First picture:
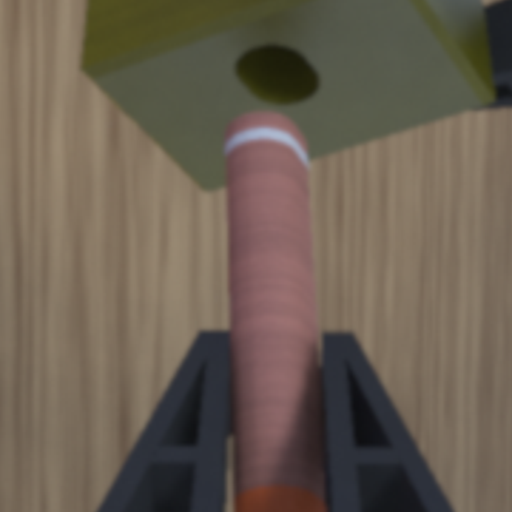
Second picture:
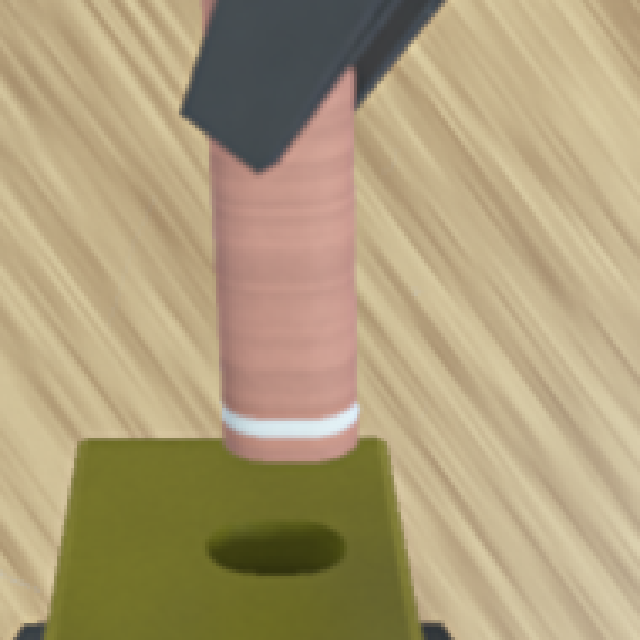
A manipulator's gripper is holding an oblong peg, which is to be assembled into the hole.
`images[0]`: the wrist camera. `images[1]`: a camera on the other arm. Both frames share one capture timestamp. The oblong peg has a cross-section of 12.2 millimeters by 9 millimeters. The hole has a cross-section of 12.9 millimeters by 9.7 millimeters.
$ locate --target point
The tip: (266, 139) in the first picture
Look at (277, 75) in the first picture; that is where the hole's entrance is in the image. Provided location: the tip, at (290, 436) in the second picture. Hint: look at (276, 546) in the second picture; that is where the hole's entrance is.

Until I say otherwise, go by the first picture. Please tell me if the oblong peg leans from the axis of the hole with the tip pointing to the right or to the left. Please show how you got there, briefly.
Tip at (266, 139)
30 mm back along its center line: (275, 357)
If it were straight, that would be at (266, 354)
The difference has a component of 8.6 px to the right
At about 8.89 px/mm, that's 8.6 / 8.89 = 1.0 mm
Its back end leans asin(1.0 / 30) = 2° that way, so its tip points to the left
Final answer: Left
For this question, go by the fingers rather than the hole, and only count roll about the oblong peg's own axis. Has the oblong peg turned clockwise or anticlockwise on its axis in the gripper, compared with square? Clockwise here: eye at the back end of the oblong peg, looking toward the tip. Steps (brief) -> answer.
Across its tip, its midline runs from (233, 148) to (299, 130)
Square in the fingers, that would run from (230, 140) to (301, 138)
So it's rolled about 23° anticlockwise
Final answer: Anticlockwise
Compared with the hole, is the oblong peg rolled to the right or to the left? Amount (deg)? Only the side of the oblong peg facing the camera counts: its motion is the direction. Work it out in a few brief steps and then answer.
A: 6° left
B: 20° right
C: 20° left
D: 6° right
Across its tip, its midline runs from (233, 148) to (299, 130)
Matched to the hole, that would run from (234, 150) to (297, 129)
So it's rolled about 6° to the right
Final answer: D
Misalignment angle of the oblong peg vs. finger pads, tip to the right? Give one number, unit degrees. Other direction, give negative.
-2
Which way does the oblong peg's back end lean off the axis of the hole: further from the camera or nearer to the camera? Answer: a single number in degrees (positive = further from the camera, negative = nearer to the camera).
2
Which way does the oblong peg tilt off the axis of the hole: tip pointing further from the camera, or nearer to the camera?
Nearer
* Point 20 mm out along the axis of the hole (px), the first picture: (278, 203)
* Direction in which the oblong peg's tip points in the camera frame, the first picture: [-0.02, -0.80, 0.61]
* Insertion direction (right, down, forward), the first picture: [0.01, -0.78, 0.63]
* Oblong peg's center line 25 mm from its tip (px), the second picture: (281, 174)
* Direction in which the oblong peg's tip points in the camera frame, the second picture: [0.05, 0.91, 0.40]
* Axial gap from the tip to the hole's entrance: 10.8 mm
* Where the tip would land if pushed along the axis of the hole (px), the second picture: (289, 540)
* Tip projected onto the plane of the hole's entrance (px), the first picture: (265, 72)
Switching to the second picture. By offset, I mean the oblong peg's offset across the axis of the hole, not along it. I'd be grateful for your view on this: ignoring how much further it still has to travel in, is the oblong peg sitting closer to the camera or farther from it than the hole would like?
farther
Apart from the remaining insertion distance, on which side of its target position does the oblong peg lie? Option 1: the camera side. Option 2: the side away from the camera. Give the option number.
2
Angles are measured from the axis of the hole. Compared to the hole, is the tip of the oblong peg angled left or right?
Right.
